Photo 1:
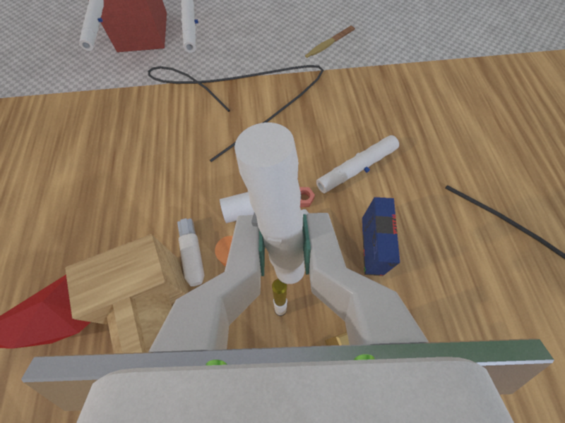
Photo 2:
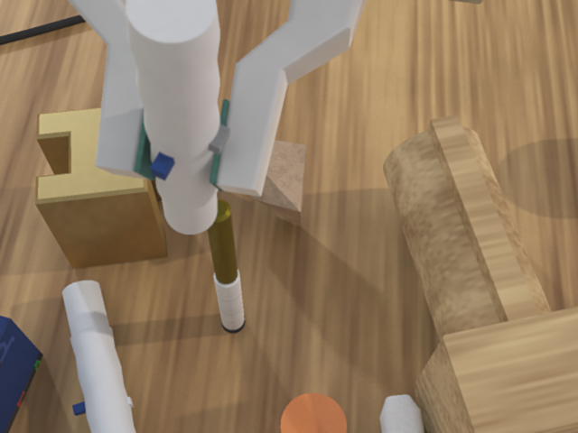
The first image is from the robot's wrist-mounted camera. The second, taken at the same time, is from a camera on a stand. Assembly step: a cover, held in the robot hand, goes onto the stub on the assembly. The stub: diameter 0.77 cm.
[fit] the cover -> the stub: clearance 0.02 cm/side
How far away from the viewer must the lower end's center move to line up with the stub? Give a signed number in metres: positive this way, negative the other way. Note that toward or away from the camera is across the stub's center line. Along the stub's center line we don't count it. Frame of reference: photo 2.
+0.0035
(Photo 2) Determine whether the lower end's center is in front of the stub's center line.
yes
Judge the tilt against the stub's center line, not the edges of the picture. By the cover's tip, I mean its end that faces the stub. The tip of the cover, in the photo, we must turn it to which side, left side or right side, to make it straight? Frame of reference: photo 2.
right
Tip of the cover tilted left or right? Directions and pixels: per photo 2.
Left
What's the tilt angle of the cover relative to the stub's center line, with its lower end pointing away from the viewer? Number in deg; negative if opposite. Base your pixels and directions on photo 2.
+7
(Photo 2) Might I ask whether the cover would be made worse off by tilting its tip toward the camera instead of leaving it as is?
No
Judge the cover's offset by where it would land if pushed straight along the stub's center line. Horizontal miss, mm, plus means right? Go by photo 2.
-7.2 mm
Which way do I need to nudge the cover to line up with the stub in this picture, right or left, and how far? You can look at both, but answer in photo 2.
Right, 7.2 mm
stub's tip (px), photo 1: (279, 285)
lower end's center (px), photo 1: (290, 269)
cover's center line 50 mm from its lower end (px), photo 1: (279, 219)
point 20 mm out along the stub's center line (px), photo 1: (278, 276)
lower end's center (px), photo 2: (190, 210)
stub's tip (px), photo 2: (217, 208)
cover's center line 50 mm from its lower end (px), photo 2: (182, 119)
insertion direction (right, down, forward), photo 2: [-0.02, 0.47, 0.88]
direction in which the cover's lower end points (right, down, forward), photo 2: [-0.09, 0.37, 0.93]
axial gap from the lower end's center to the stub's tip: 0.0076 m
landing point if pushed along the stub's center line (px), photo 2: (193, 223)
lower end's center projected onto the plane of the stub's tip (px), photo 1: (289, 273)
